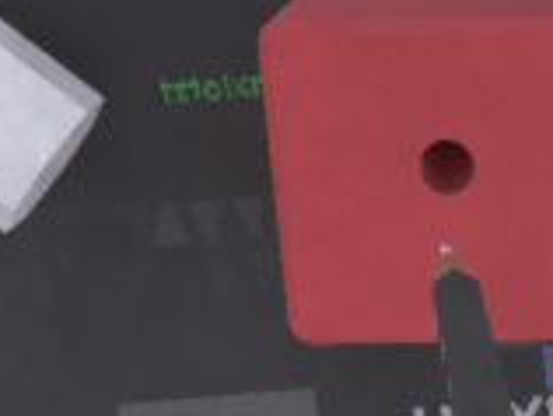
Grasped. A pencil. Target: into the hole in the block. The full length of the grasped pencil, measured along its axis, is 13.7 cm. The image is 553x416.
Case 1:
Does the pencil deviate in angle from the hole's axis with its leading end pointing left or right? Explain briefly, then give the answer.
Leading end at [445, 247]
50 mm back along its center line: [475, 379]
If it were straight, that would be at [427, 353]
The difference has a component of 45.6 px right
At about 7.37 px/mm, that's 45.6 / 7.37 = 6.2 mm
Its rear end leans asin(6.2 / 50) = 7° that way, so its leading end points left
Answer: Left
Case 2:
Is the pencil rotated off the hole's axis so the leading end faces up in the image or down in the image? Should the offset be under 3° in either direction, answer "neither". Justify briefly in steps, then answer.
Leading end at [445, 247]
50 mm back along its center line: [475, 379]
If it were straight, that would be at [427, 353]
The difference has a component of 28.1 px down in the image
At about 6.92 px/mm, that's 28.1 / 6.92 = 4.1 mm
Its rear end leans asin(4.1 / 50) = 5° that way, so its leading end points up in the image
Answer: Up
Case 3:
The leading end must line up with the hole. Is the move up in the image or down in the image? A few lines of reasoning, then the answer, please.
Leading end at [445, 247], hole at [446, 167]
Gap along the axis ≈ 9.3 mm
Pushed straight in, it lands at [447, 231]
Its miss has a component of 64.5 px down in the image
Scale that way ≈ 5.86 px/mm
Offset = 64.5 / 5.86 = 11.0 mm
Answer: Up
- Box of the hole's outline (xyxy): [419, 139, 474, 194]
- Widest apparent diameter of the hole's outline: 56 px
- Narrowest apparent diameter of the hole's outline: 54 px
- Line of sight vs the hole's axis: 14°
